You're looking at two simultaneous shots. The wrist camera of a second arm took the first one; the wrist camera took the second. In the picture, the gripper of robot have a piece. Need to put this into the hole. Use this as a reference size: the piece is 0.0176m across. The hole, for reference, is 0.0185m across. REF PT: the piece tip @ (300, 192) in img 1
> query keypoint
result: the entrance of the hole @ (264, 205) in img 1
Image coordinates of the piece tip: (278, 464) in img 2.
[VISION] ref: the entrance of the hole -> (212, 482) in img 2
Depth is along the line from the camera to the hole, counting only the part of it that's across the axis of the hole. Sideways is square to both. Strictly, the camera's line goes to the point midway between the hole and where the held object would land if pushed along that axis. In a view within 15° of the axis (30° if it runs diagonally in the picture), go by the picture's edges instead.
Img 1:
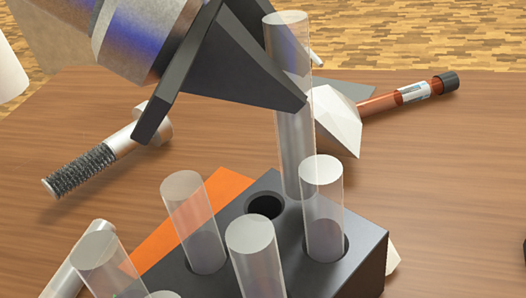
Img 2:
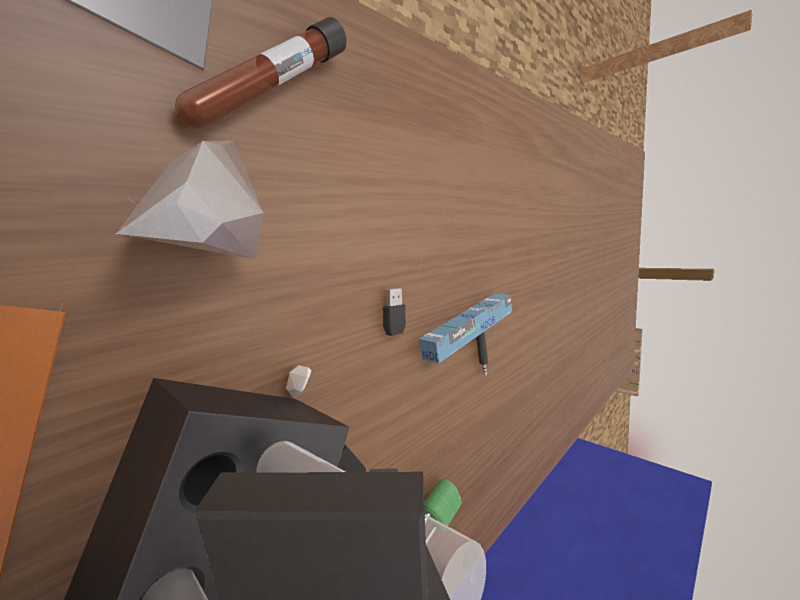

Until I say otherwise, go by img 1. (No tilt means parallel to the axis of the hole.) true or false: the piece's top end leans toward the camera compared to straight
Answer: false

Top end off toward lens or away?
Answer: away

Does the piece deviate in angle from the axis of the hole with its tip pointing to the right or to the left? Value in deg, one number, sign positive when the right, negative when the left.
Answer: -1

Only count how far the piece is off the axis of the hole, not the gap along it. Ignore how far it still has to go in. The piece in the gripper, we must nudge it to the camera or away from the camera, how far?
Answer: Away from the camera, 5.7 mm.
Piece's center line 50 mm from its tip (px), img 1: (292, 104)
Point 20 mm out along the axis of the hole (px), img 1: (258, 178)
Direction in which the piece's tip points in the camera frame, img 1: [0.12, 0.83, 0.55]
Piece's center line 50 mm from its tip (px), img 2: (356, 515)
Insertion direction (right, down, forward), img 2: [-0.72, -0.08, 0.69]
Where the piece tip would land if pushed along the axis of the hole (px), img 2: (264, 453)
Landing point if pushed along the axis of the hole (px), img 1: (302, 208)

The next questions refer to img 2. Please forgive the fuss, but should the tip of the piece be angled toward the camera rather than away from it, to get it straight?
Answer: Yes
